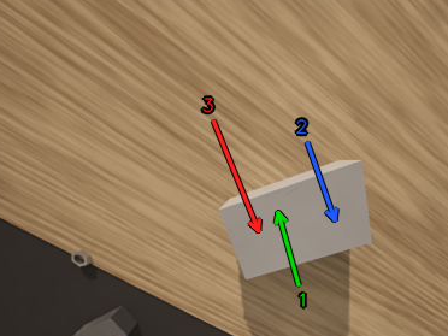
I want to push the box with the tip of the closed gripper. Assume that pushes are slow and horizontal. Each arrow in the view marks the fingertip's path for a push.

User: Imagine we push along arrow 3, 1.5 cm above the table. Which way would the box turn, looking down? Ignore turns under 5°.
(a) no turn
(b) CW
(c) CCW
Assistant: c
